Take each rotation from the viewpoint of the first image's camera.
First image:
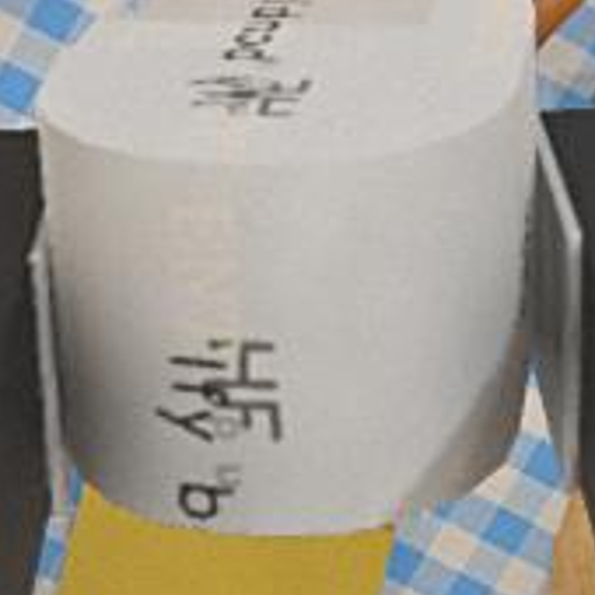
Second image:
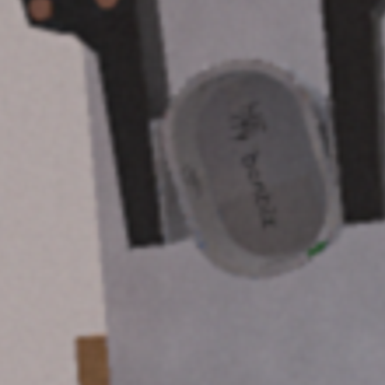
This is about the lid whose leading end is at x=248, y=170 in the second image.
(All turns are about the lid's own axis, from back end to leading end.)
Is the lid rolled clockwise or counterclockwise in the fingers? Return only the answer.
Clockwise

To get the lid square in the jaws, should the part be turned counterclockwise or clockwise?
Counterclockwise
